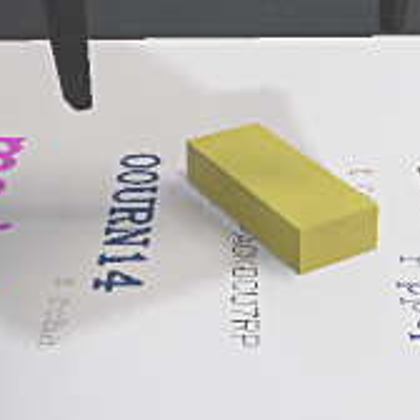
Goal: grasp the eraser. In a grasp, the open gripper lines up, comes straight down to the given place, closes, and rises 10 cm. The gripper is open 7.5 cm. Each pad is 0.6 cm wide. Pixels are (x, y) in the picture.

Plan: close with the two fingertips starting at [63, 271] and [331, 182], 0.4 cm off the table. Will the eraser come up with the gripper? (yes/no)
yes
